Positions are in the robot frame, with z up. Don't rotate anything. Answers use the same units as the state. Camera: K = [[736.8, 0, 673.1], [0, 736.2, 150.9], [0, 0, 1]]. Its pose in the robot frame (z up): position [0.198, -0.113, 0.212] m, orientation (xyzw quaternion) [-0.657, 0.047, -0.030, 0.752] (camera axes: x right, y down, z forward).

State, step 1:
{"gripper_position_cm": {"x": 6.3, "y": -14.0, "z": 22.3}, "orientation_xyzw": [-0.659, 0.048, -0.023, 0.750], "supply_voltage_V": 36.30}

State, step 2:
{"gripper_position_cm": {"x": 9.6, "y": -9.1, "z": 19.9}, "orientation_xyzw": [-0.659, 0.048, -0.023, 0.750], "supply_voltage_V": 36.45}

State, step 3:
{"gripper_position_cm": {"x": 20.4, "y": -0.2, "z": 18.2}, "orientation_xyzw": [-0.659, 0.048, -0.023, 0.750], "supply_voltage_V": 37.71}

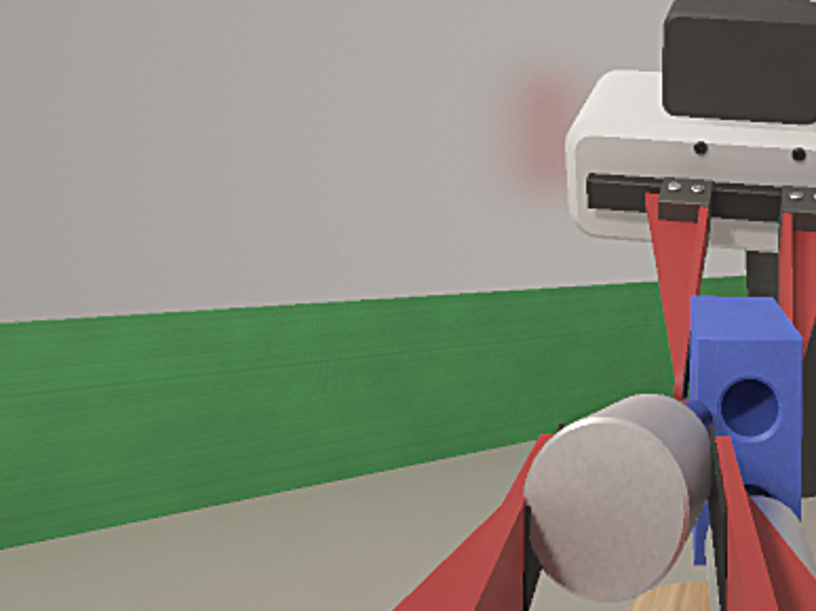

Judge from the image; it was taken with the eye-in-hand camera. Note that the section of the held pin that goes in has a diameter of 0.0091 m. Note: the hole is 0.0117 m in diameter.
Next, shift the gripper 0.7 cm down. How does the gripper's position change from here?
{"x": 0.0, "y": 0.0, "z": -0.7}

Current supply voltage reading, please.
37.71 V

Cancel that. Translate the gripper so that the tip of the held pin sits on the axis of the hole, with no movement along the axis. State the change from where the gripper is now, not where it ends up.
{"x": 1.2, "y": -0.1, "z": 0.0}
